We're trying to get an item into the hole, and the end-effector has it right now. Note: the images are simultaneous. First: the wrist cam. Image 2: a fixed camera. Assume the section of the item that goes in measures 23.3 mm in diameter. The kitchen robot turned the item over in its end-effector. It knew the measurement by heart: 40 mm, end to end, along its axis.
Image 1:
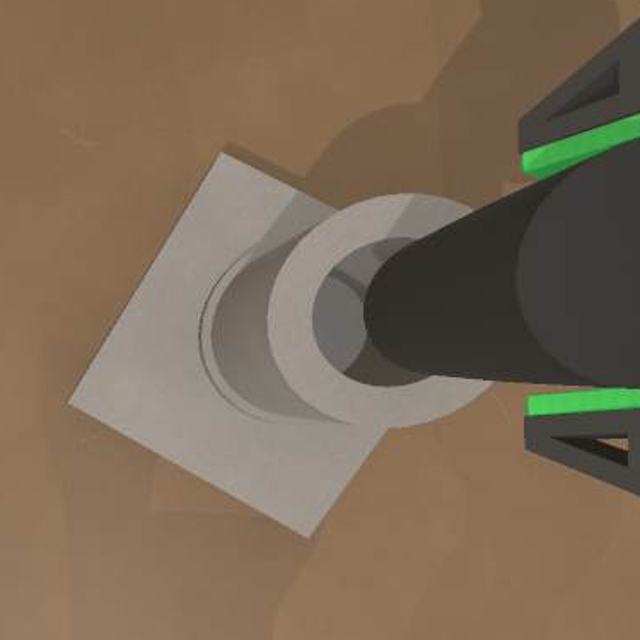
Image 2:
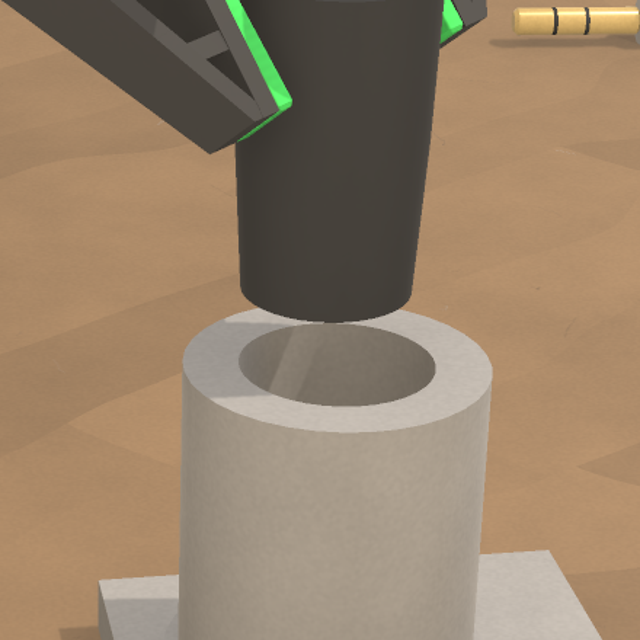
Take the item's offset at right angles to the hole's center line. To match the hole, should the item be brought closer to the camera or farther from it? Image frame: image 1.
Closer
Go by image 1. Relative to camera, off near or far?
Far
